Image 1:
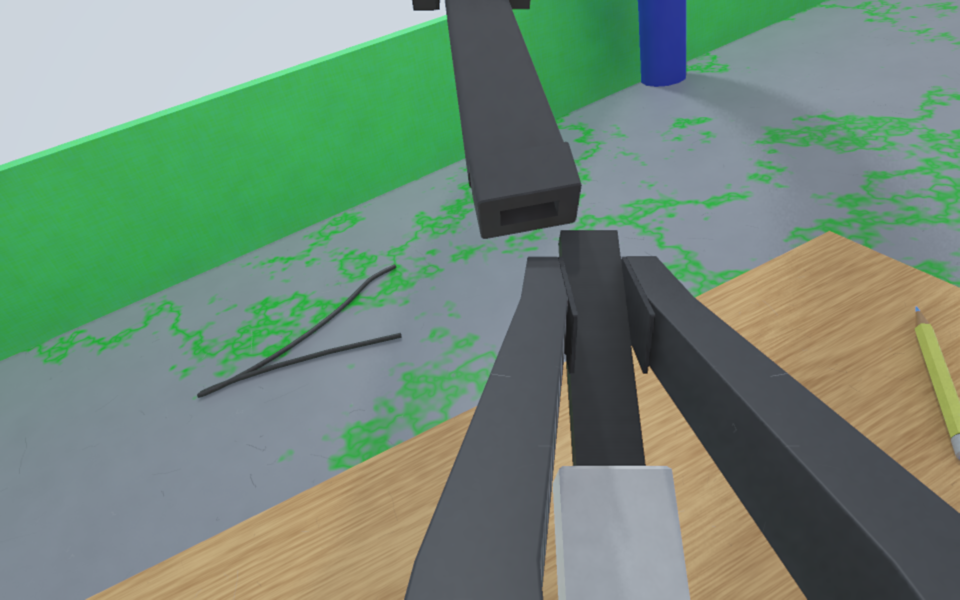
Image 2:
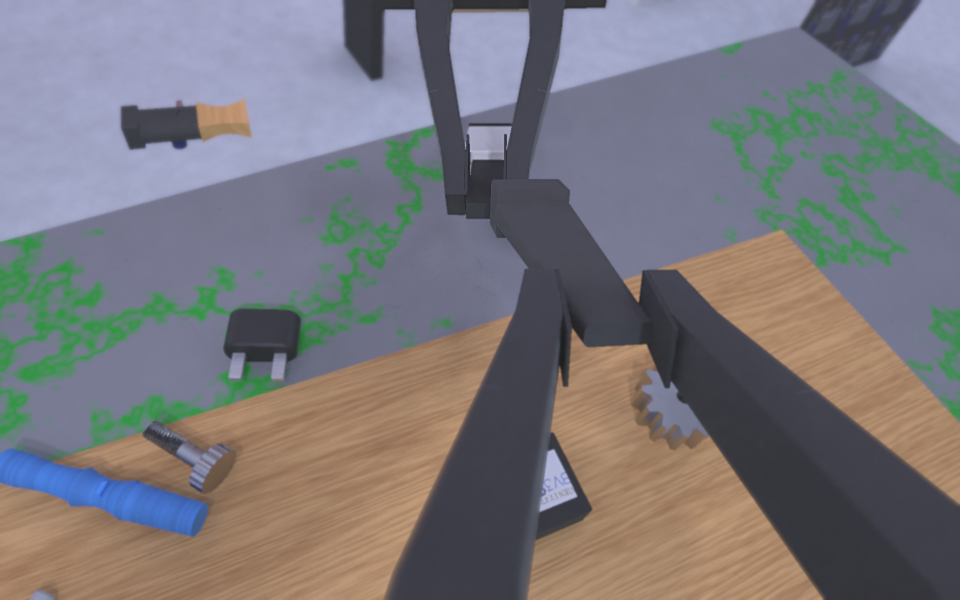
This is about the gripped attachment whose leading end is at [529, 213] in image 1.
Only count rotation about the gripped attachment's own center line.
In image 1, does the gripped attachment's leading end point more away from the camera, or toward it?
Toward
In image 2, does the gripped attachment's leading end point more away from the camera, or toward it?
Away
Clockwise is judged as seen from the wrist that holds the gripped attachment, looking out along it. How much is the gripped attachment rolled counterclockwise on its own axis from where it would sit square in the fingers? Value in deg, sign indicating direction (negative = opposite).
-2
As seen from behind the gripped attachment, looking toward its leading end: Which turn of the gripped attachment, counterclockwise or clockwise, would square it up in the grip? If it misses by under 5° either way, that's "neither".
neither
